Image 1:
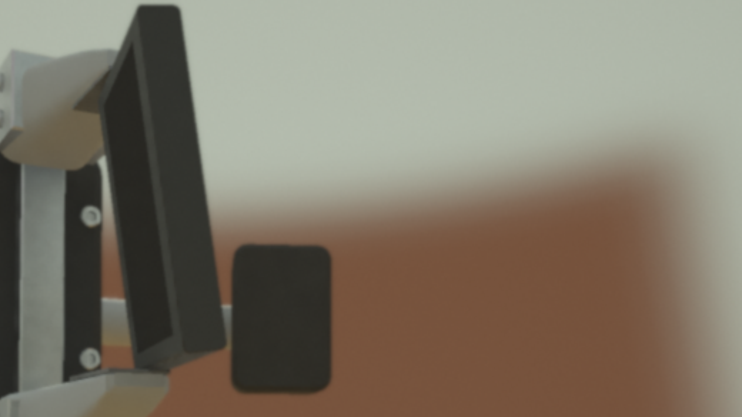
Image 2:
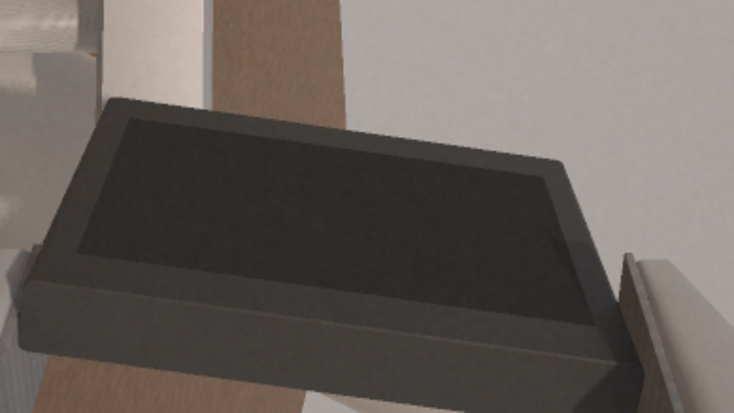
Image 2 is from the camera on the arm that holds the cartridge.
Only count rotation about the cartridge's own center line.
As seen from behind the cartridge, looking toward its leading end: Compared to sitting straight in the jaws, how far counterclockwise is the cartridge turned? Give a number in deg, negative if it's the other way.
-8
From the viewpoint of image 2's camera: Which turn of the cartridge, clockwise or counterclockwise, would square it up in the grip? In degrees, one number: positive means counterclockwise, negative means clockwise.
8
